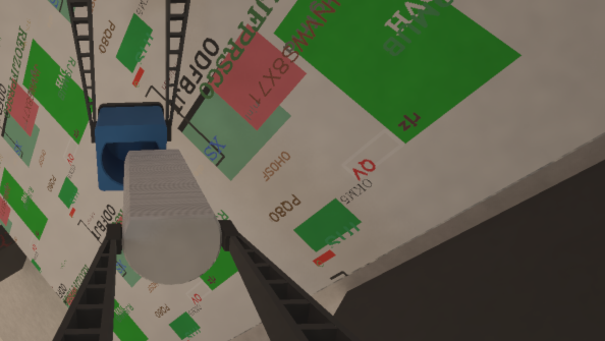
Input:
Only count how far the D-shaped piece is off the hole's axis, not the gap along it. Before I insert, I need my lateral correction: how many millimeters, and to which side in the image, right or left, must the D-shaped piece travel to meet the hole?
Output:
15.2 mm, left
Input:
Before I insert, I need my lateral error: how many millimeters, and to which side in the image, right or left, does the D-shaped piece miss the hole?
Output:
15.2 mm, right
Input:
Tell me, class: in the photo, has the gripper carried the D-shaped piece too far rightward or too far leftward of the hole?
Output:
It has carried it too far rightward.
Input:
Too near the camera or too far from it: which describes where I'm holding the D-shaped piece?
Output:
Too far from it.
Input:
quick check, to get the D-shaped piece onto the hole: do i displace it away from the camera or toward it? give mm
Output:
toward the camera, 2.5 mm
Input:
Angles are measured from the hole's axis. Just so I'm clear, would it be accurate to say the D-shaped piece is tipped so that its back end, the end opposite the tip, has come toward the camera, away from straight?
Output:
Yes
